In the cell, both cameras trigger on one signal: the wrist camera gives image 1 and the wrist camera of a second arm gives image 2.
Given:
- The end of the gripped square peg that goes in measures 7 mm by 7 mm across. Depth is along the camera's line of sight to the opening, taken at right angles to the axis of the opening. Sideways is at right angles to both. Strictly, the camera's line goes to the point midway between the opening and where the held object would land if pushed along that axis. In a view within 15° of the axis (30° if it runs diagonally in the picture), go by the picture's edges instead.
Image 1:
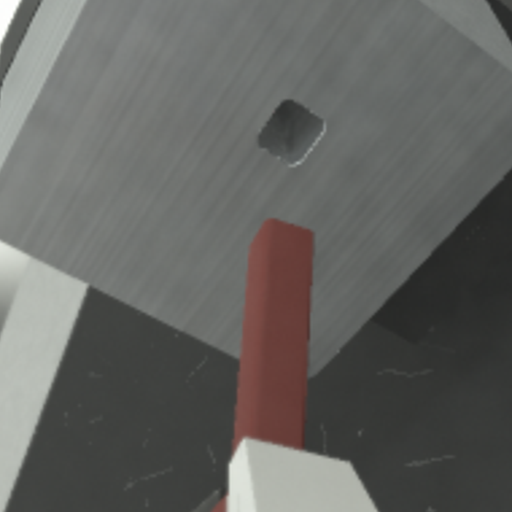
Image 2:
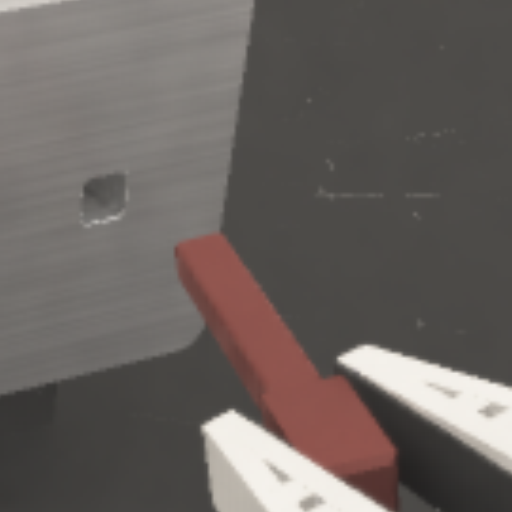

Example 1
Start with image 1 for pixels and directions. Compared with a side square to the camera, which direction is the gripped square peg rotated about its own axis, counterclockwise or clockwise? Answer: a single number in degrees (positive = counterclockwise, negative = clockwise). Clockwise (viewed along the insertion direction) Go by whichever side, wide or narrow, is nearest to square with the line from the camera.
-21
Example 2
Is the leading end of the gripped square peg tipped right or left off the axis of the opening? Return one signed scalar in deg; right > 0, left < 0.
12
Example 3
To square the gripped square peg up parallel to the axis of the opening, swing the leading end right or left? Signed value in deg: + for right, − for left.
-12
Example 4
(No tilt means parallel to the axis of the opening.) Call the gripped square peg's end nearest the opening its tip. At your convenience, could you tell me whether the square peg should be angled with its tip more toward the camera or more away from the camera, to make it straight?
Away
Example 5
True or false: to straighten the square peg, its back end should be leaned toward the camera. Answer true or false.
true
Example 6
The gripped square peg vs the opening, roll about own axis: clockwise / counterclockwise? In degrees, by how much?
counterclockwise, 14 degrees
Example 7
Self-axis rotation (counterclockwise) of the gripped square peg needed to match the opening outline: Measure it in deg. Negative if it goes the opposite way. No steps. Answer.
-14
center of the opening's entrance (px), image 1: (291, 133)
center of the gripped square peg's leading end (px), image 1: (281, 238)
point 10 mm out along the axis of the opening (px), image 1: (299, 168)
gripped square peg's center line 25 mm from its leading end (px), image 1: (270, 402)
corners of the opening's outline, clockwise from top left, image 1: (286, 95), (329, 124), (295, 168), (253, 142)
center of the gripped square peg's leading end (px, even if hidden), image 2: (199, 255)
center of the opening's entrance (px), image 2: (104, 198)
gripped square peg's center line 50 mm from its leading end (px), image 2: (340, 471)
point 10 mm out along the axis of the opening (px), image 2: (142, 224)
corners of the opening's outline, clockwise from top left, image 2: (84, 180), (128, 171), (123, 216), (80, 226)
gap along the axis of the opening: 26.7 mm
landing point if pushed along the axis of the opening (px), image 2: (91, 182)
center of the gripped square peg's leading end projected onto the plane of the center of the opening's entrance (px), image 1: (261, 137)
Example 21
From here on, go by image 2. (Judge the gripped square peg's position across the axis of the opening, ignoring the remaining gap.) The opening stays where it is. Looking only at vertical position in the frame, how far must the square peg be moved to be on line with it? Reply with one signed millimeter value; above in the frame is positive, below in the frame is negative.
-1.0 mm
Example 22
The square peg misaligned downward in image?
No
